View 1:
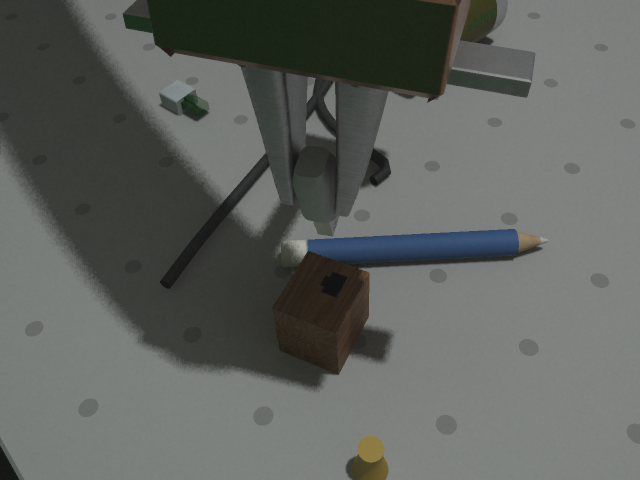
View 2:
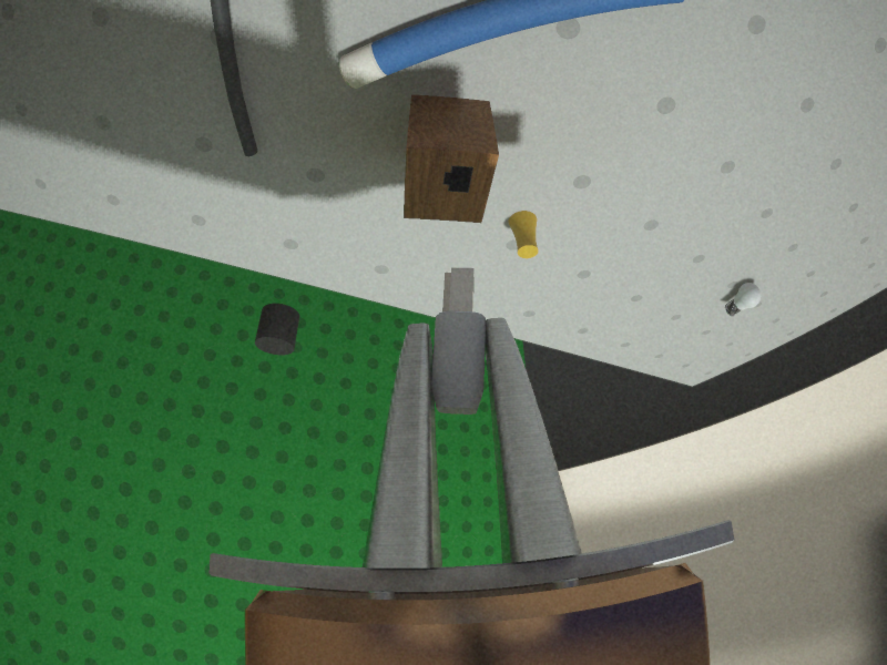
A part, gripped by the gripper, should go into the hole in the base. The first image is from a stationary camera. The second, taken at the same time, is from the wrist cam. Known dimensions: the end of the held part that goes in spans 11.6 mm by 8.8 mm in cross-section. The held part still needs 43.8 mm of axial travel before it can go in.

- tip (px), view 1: (329, 223)
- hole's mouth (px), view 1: (334, 284)
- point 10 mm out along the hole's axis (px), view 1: (333, 271)
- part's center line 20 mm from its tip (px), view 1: (321, 195)
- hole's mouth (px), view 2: (460, 179)
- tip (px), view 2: (463, 275)
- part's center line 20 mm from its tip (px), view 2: (460, 337)
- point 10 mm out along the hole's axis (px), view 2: (461, 197)
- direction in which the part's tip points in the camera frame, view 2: [0.06, -0.95, 0.31]
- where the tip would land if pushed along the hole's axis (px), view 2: (458, 181)
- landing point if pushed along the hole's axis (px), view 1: (332, 285)

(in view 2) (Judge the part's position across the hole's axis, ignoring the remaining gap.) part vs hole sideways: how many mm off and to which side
0.7 mm, left

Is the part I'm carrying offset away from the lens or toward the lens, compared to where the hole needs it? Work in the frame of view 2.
It's offset away from the lens.

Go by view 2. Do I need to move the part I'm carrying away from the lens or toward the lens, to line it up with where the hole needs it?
I need to move it toward the lens.

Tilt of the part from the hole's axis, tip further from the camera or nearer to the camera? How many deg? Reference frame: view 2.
9° nearer

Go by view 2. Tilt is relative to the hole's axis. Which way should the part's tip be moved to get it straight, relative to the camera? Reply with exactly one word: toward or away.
away

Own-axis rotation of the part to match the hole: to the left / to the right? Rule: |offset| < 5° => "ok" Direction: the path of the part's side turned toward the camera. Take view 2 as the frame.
right

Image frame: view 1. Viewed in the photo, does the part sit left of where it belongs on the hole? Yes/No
Yes

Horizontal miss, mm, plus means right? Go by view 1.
-0.9 mm
